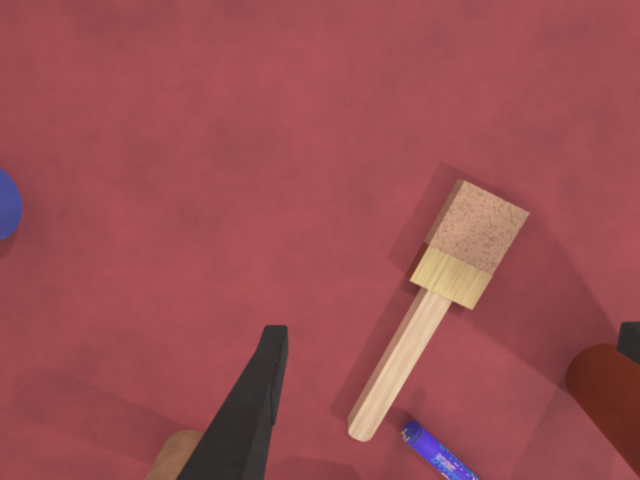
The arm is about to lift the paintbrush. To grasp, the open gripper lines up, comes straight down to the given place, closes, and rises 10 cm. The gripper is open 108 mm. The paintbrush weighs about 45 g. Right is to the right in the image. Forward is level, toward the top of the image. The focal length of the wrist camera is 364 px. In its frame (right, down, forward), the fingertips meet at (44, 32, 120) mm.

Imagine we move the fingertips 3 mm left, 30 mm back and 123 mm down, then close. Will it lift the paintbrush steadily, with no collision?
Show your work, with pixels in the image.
Open fingertips: (301, 293) and (461, 291)
Their height above the table: 4 mm
Way in: a finger hits the paintbrush at (467, 303).
Answer: No
